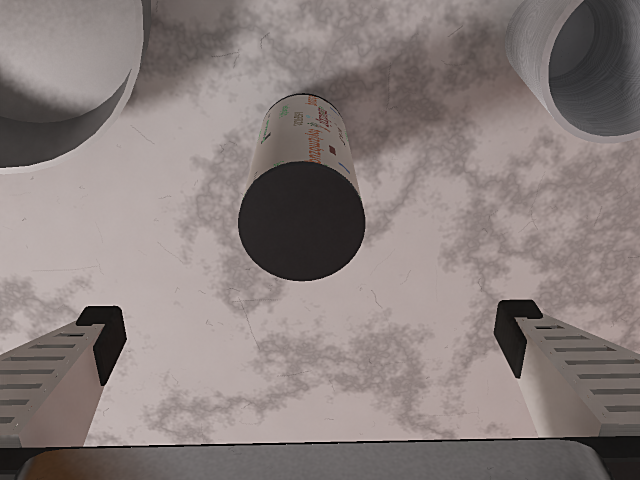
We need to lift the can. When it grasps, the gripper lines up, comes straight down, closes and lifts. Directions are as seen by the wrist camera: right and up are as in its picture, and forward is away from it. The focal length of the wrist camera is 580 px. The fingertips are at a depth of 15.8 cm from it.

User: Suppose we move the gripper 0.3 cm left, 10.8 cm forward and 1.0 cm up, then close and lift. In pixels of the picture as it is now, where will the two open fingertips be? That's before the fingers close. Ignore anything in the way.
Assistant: (197, 266) and (418, 263)

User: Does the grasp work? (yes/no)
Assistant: no

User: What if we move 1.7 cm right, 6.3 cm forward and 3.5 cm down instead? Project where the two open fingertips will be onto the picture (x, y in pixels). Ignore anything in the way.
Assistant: (226, 391) and (490, 387)

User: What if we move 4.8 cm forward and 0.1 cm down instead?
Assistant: (170, 308) and (454, 303)

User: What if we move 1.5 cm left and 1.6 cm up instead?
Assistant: (70, 263) and (441, 258)

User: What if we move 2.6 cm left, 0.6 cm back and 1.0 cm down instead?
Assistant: (17, 366) and (403, 360)
